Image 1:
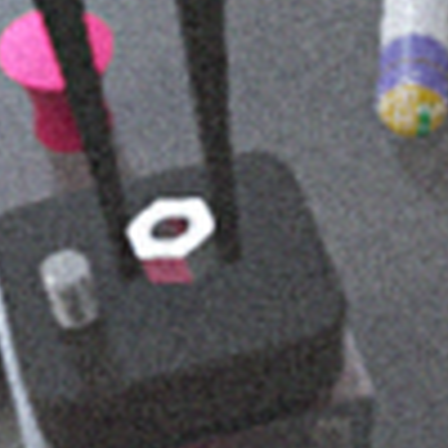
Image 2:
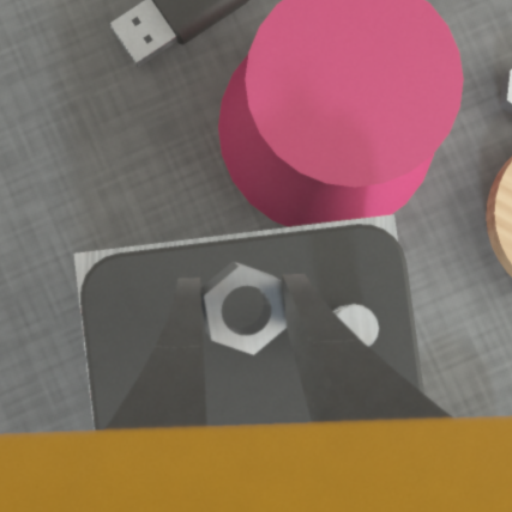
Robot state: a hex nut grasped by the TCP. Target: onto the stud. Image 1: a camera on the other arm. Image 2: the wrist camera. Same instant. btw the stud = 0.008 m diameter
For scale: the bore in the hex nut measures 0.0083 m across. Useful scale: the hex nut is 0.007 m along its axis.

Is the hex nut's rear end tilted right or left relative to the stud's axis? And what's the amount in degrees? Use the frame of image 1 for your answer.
Left, 7.8°
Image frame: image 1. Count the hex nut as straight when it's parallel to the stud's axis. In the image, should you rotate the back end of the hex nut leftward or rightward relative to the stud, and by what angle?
Rightward, 7.8°
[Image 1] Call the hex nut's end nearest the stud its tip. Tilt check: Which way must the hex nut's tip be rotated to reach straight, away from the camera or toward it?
The tip must be rotated 11.4° away from the camera.
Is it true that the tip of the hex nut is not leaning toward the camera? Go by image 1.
No
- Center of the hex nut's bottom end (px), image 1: [180, 257]
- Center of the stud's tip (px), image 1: [65, 267]
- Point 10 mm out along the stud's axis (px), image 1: [55, 230]
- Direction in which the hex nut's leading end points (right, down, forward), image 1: [0.16, 0.65, 0.74]
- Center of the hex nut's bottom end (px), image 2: [239, 303]
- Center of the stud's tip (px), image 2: [355, 327]
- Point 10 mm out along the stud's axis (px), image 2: [364, 327]
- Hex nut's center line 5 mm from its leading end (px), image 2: [244, 308]
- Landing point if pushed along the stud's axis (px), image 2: [239, 304]
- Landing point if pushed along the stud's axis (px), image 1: [182, 268]
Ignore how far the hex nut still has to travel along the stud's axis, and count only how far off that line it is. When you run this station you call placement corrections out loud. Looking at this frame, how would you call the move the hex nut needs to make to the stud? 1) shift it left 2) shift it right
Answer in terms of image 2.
2
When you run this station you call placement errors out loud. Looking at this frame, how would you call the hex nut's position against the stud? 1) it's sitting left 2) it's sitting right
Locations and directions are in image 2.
1
